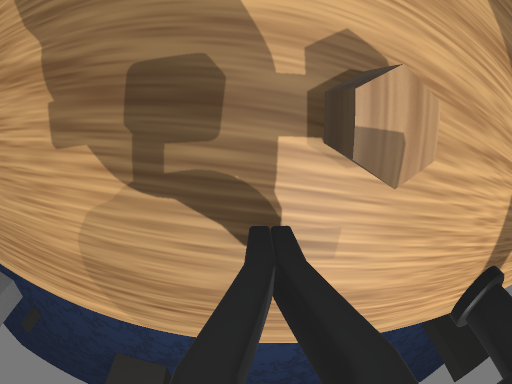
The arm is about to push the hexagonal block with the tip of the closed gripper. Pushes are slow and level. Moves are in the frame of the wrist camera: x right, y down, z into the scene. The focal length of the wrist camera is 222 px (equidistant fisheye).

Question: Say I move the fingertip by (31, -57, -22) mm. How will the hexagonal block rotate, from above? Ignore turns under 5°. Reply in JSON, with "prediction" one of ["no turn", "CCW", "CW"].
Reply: {"prediction": "CW"}

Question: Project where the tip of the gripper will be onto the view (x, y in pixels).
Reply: (350, 110)

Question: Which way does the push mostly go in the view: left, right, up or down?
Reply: up

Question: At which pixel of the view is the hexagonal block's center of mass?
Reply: (380, 123)
